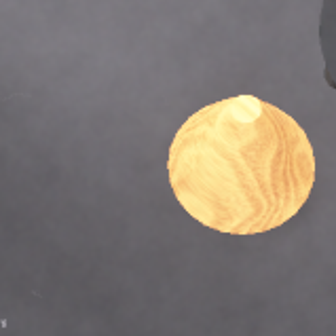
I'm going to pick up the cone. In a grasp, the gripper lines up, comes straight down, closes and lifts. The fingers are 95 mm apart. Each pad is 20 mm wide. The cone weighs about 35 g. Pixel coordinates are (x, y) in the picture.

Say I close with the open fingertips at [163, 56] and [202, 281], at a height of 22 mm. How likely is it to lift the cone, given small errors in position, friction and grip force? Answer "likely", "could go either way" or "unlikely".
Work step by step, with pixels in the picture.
Way in: clear.
The fingers overlap it by 10 mm from their tips.
They only catch its edge, so the first finger pushes it aside.
Answer: unlikely
